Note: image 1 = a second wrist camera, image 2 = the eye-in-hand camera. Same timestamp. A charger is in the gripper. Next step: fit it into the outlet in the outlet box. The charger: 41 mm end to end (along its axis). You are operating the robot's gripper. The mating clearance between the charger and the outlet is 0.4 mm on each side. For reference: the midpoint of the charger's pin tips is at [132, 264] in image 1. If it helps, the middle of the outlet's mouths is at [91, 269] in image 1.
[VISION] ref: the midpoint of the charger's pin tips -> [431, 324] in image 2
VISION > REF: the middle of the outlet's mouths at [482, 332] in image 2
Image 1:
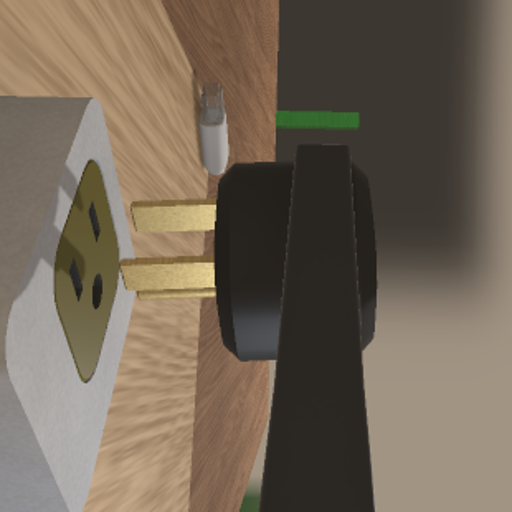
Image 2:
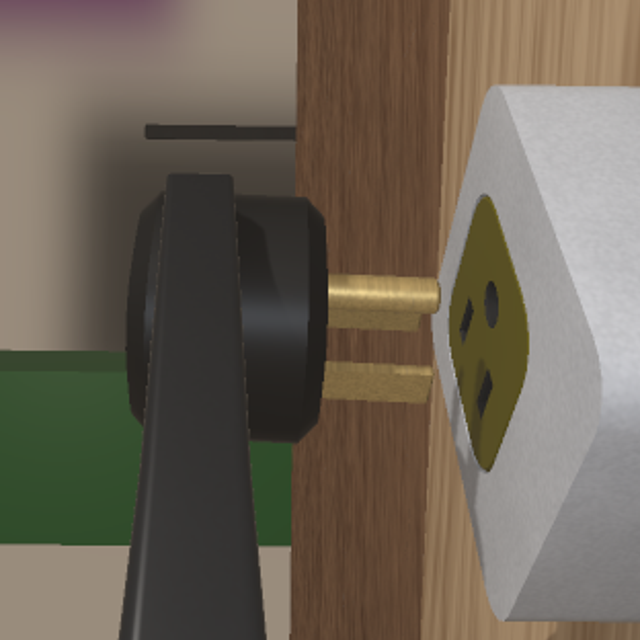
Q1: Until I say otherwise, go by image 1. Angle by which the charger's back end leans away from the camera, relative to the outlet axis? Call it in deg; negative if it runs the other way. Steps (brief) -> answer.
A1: If it were straight, the charger would be seen about 77° from end-on
It's seen about 78° from end-on
Its back end leans 78 - 77 = 1° further from the camera, so its tip points nearer to the camera
So: +1

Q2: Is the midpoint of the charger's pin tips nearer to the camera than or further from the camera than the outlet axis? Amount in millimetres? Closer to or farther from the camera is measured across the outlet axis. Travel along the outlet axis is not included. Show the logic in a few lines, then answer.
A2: Image 1: tip at [132, 264], outlet at [91, 269]
Image 2: tip at [431, 324], outlet at [482, 332]
Let g be the gap along the axis, d the offset away from image 1's camera, and s the offset downward in image 1
s ≈ -0.9 mm
In image 1 it looks 6.8 mm out along the axis: 0.96 g + 0.27 d = 6.8
In image 2 it looks -1.0 mm across the axis (down is positive): -0.98 d + 0.2 s = -1.0
Solving: g = 6.8 mm, d = 0.8 mm
So: 0.8 mm further

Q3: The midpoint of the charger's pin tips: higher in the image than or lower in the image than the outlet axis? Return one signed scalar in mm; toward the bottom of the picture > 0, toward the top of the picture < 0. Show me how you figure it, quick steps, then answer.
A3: Tip at [132, 264], outlet at [91, 269]
Gap along the axis ≈ 6.8 mm
Pushed straight in, it lands at [93, 264]
Its miss has a component of 5.3 px toward the top of the picture
Scale that way ≈ 5.95 px/mm
Offset = 5.3 / 5.95 = 0.9 mm
So: -0.9

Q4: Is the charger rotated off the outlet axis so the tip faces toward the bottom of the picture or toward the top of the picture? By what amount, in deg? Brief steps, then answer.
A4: Tip at [132, 264]
30 mm back along its center line: [308, 258]
If it were straight, that would be at [308, 268]
The difference has a component of 10.1 px toward the top of the picture
At about 5.88 px/mm, that's 10.1 / 5.88 = 1.7 mm
Its back end leans asin(1.7 / 30) = 3° that way, so its tip points toward the bottom of the picture
So: 3° down
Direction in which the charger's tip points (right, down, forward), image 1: [-1.00, 0.03, -0.04]
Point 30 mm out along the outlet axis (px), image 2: [263, 330]
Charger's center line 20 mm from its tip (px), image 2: [286, 317]
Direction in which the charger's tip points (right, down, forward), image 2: [1.00, 0.04, -0.04]
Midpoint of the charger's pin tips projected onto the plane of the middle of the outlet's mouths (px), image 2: [480, 325]
